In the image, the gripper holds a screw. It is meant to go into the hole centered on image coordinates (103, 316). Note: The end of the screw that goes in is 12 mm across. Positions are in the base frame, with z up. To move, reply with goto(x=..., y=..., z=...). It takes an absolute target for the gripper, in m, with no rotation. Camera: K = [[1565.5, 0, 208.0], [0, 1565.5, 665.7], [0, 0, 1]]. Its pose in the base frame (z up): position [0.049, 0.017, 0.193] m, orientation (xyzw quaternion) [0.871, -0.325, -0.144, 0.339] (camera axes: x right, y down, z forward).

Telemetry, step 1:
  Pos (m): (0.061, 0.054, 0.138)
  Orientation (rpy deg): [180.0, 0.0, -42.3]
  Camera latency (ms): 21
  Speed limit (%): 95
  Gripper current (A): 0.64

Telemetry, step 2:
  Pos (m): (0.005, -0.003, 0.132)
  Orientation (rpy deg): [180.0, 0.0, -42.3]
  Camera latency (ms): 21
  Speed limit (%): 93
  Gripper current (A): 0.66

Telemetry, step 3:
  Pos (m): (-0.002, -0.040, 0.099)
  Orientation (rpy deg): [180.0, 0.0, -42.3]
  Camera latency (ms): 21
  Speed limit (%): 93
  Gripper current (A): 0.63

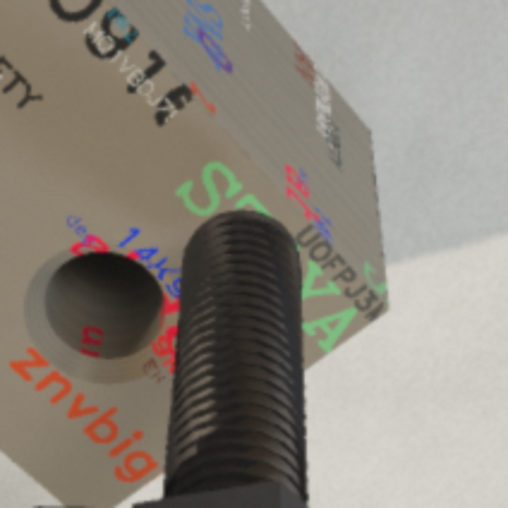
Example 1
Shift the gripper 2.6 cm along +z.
goto(x=-0.002, y=-0.040, z=0.125)

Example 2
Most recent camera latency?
21 ms

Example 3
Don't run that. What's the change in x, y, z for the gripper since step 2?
(-0.007, -0.037, -0.033)
